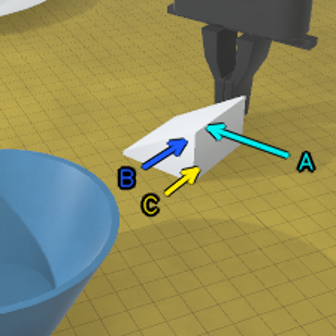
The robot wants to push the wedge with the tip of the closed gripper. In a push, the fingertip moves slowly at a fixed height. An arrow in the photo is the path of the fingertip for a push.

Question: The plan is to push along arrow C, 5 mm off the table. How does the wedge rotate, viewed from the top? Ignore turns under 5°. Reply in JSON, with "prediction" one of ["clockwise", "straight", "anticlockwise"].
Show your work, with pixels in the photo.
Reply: The push goes from [166, 193] to [196, 169].
In the photo, it goes mostly right.
The center of mass is at [193, 136]. Projected to the push's height, it's at [193, 146].
The push's line passes below the center of mass.
Pushing right, below the center of mass, turns it counterclockwise.
Answer: {"prediction": "anticlockwise"}
